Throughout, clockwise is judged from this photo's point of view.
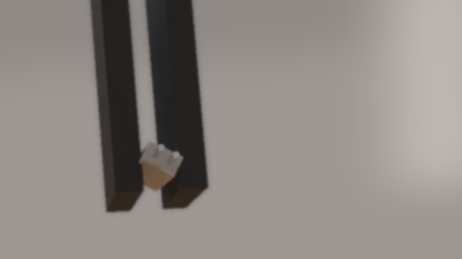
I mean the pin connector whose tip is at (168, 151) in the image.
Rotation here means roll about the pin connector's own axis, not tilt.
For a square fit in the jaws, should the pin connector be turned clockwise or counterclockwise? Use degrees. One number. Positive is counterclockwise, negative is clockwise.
29

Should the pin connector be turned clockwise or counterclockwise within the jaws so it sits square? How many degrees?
Counterclockwise, 29°
